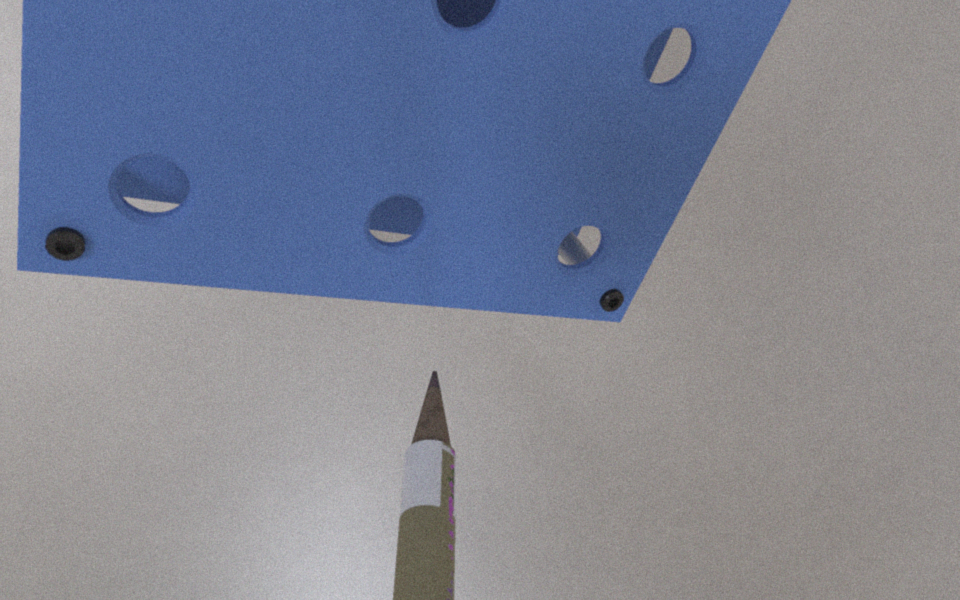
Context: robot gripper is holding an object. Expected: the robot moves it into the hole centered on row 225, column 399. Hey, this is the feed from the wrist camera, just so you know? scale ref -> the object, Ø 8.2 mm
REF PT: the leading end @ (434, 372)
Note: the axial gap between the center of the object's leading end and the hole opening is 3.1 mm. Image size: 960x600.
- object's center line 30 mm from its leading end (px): (427, 522)
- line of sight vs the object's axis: 46.7°
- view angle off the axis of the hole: 33.9°
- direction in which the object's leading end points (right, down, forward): [-0.01, -0.66, 0.75]
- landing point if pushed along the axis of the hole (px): (429, 360)
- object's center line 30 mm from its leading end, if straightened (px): (492, 506)
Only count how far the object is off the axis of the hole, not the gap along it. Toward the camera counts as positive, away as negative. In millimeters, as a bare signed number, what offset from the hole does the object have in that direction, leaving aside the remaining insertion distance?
-29
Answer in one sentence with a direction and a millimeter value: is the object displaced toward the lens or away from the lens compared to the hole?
It is displaced 29 mm away from the lens.
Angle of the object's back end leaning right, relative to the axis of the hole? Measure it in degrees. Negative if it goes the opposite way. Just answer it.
-18.7
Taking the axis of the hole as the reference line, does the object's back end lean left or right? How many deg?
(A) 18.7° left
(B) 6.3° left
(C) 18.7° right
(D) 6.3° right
A
